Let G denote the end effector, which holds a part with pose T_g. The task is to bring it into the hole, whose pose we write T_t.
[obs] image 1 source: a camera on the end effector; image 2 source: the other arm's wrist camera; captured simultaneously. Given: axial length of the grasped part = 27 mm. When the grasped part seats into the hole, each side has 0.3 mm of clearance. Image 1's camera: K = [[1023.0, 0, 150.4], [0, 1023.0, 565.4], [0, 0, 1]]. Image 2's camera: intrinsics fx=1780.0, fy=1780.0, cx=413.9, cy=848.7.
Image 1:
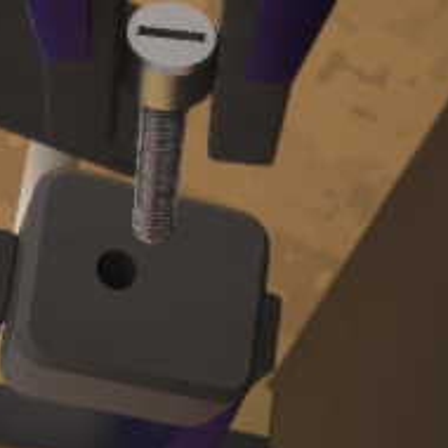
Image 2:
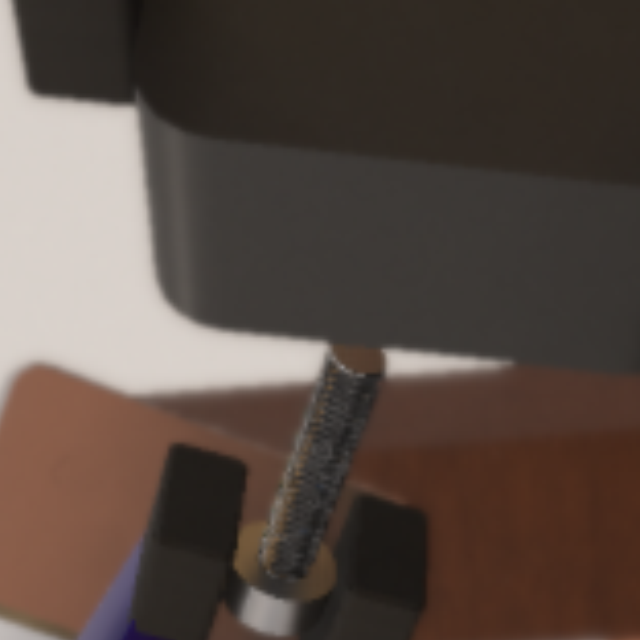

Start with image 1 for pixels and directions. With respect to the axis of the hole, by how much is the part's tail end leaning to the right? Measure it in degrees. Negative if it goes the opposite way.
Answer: -11
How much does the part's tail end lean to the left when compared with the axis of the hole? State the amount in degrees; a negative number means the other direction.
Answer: 11
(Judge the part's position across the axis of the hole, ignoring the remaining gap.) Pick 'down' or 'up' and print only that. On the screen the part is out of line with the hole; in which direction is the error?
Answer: down
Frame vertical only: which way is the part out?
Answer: Toward the bottom
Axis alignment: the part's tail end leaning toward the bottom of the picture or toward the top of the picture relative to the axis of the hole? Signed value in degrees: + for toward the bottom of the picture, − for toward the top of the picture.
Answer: -18
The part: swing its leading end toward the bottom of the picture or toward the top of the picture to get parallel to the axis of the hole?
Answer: up
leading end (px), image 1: (153, 227)
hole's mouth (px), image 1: (116, 270)
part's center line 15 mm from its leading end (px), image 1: (162, 131)
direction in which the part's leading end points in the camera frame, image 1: [-0.06, 0.38, 0.92]
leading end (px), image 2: (359, 354)
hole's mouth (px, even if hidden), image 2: (363, 193)
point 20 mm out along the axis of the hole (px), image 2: (354, 381)
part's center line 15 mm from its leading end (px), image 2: (306, 498)
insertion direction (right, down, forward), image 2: [0.06, -0.38, -0.92]
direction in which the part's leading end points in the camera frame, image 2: [0.31, -0.59, -0.75]
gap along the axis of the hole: 18.6 mm
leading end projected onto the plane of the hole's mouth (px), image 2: (368, 176)
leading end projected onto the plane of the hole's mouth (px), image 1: (116, 280)
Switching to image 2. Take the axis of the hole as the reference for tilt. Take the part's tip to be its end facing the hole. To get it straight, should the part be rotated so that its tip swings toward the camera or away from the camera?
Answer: Toward the camera
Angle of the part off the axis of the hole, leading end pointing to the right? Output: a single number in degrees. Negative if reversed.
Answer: 14
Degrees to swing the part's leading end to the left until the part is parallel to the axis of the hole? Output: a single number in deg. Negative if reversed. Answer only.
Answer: 14
